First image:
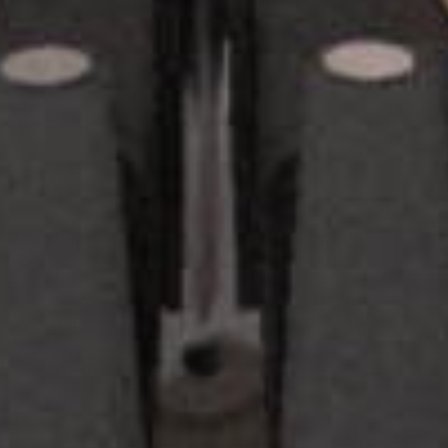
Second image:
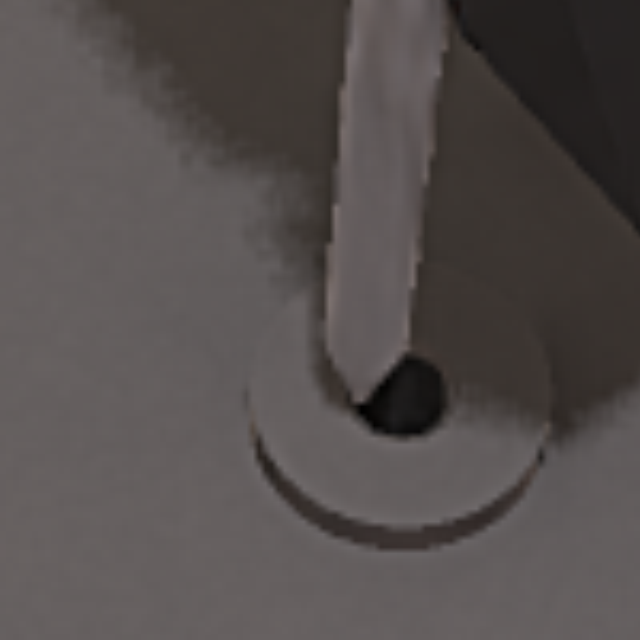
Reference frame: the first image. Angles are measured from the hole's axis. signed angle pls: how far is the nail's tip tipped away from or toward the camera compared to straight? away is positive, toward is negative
+2°

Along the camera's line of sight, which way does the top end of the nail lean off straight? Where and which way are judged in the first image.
Toward the camera

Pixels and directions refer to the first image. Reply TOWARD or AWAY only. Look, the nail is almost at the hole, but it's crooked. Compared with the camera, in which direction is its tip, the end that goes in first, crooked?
AWAY

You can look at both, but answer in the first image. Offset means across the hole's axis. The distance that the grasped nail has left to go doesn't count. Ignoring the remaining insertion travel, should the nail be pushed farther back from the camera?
No.

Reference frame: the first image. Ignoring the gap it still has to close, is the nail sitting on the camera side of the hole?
No

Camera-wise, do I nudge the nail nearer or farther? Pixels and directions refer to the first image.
nearer
